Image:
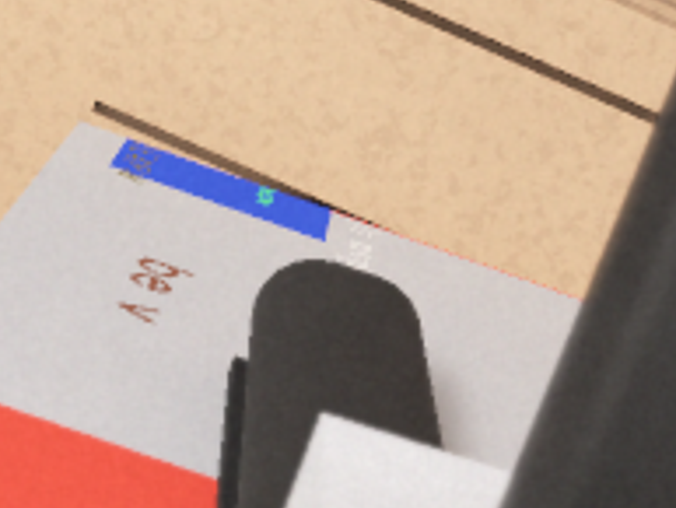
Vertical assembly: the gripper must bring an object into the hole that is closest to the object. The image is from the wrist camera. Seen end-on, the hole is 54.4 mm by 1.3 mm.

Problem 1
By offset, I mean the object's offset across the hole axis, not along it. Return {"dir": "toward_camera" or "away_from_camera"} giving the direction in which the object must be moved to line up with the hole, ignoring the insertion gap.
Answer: {"dir": "away_from_camera"}
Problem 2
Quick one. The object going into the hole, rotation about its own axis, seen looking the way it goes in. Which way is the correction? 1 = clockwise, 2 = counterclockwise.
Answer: 1
